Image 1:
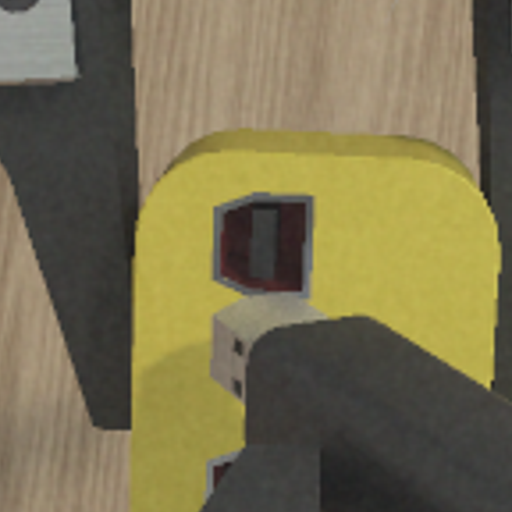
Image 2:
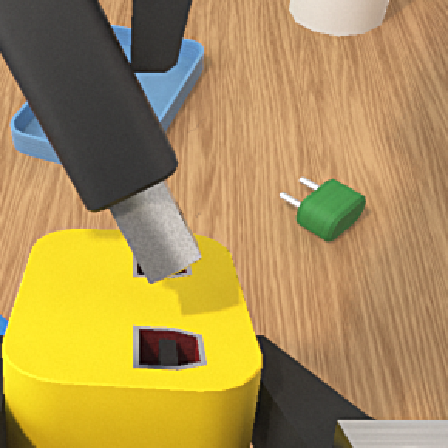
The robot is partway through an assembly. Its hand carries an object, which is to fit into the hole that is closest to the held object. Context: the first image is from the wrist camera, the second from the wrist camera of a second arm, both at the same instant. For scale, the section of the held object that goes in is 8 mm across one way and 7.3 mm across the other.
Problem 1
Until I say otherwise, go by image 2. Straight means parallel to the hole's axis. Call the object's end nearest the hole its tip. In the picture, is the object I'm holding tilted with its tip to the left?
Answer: No
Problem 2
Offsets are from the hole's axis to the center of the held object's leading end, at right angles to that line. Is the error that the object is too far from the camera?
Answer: Yes
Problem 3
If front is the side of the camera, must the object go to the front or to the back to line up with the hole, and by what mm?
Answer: To the front, 6.4 mm.
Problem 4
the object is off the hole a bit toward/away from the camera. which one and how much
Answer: away, 6.4 mm
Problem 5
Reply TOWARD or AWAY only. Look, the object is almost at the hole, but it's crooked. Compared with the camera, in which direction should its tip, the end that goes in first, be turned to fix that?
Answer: AWAY
